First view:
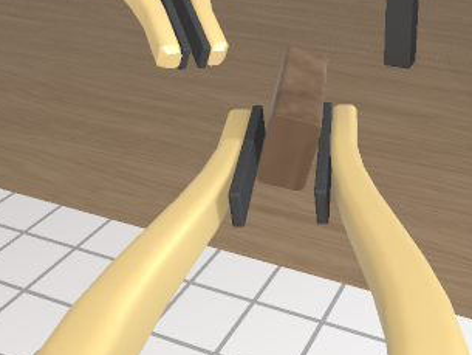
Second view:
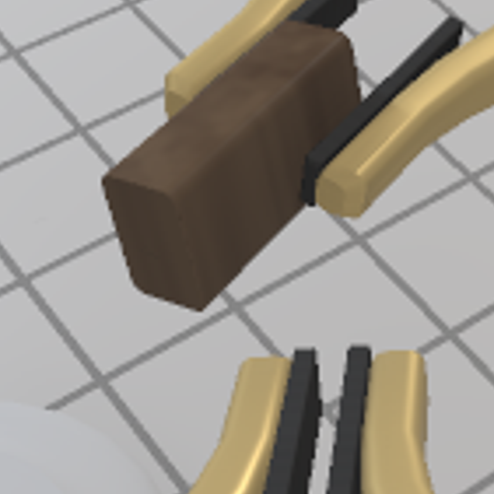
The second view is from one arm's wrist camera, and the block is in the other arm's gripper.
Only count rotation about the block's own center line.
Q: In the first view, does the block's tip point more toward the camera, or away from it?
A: away
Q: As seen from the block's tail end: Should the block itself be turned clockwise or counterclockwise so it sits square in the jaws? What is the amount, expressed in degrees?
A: 19° counterclockwise
